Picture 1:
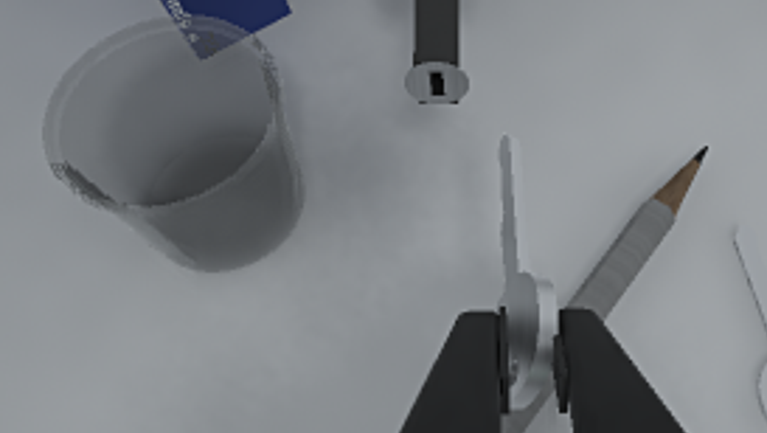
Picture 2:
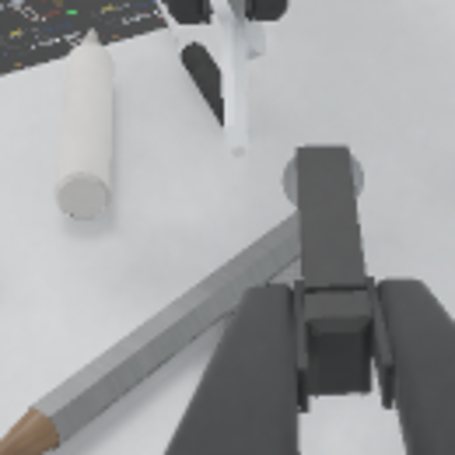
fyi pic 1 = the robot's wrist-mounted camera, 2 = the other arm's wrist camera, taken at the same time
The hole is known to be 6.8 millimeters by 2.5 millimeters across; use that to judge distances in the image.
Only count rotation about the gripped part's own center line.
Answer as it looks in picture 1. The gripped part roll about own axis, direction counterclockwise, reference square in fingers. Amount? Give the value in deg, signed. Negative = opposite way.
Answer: -23

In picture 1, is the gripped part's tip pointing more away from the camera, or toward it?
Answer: Away

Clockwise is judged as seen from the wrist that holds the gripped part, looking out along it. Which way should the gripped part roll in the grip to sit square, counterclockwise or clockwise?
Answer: Counterclockwise

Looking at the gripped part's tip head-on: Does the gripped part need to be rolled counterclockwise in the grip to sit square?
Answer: No

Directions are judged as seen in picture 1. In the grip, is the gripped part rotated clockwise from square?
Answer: Yes
